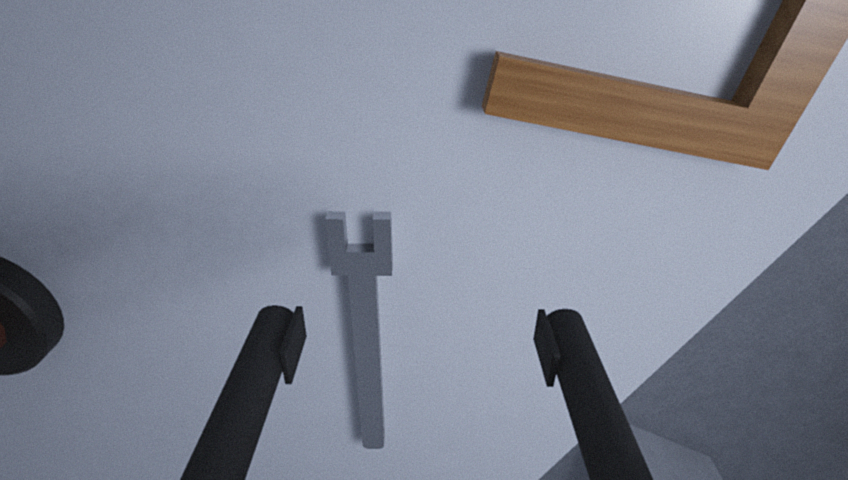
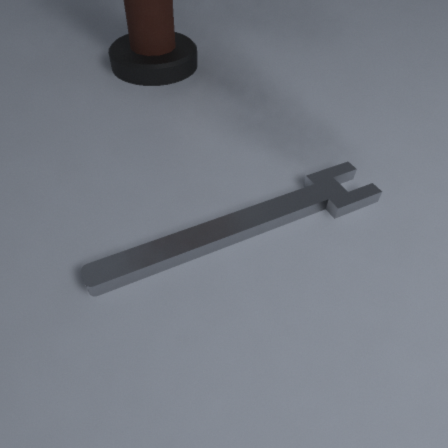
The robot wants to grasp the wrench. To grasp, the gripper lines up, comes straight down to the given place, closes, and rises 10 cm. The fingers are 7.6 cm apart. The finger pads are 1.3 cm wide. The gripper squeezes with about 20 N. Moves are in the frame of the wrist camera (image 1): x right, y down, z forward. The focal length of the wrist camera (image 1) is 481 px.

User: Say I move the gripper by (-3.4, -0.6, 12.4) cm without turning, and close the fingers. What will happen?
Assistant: The fingers miss it, and close on air.
